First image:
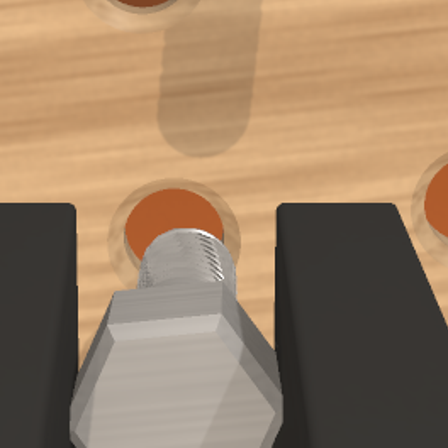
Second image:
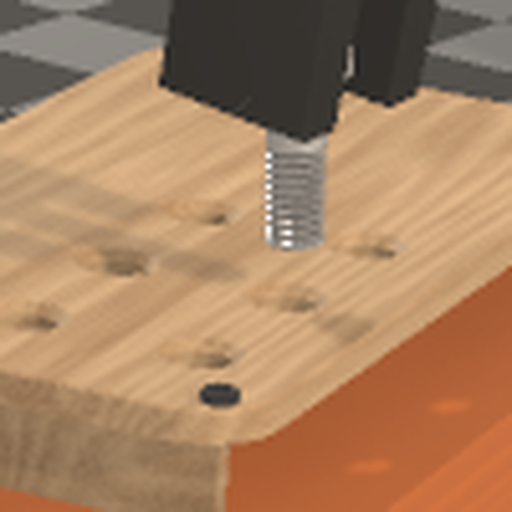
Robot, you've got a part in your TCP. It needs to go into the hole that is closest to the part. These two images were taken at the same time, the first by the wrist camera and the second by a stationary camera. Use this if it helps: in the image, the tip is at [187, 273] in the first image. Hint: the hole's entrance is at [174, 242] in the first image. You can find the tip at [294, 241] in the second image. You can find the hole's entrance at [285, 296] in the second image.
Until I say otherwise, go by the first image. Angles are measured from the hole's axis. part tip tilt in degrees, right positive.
2
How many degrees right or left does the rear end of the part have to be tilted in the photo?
2° right.
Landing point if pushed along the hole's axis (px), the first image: [187, 243]
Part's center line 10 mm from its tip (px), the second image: [295, 164]
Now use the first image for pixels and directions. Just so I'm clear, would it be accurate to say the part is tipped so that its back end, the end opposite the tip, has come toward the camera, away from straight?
Yes
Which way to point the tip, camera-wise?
Toward the camera.
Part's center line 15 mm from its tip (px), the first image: [181, 341]
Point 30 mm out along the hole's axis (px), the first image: [172, 405]
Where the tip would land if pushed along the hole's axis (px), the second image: [290, 294]
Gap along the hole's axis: 7 mm
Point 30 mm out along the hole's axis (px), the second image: [304, 66]
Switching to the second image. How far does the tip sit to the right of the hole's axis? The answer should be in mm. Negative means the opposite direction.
1
